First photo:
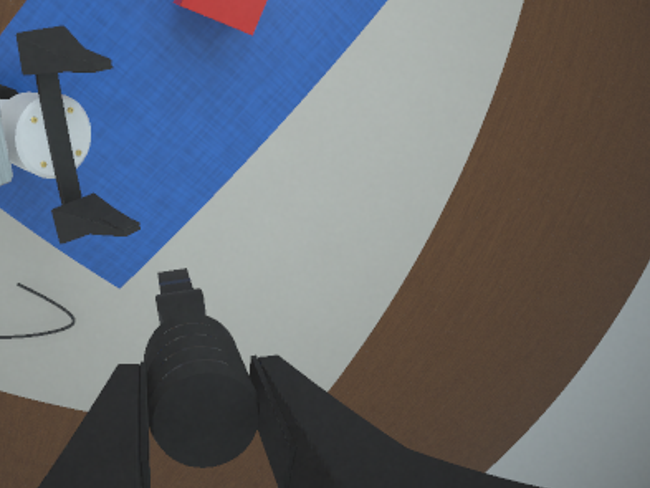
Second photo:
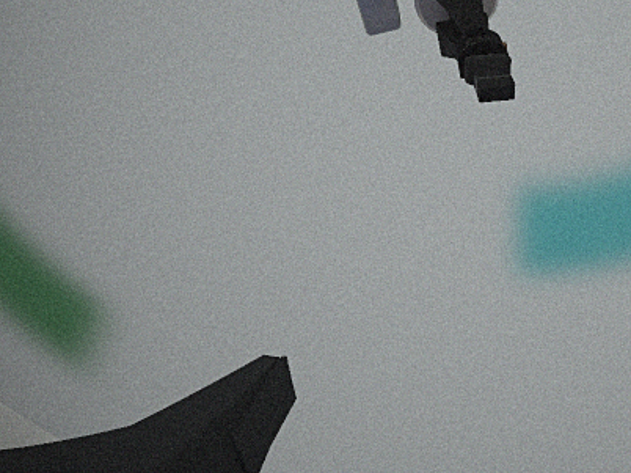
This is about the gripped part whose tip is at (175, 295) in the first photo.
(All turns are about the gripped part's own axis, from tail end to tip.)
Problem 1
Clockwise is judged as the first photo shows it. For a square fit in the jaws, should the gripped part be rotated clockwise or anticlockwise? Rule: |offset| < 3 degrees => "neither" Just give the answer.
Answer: clockwise
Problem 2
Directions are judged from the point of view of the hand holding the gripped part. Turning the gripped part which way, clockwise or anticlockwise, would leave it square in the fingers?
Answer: clockwise
